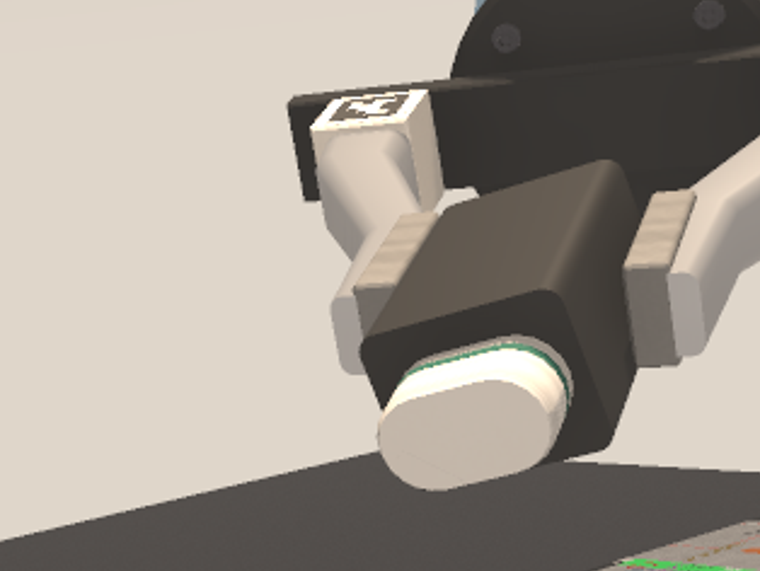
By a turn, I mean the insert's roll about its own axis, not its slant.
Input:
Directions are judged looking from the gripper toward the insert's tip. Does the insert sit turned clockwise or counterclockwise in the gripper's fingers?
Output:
Clockwise
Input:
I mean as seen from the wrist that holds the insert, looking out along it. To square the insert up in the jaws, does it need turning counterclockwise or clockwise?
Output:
Counterclockwise
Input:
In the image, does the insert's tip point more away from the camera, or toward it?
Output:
Toward
